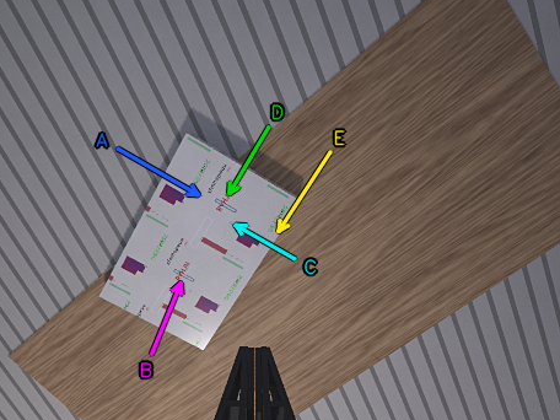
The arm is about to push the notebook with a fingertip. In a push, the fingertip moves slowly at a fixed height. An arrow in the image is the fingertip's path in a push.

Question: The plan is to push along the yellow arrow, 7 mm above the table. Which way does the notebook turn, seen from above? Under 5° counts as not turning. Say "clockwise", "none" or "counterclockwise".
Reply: clockwise
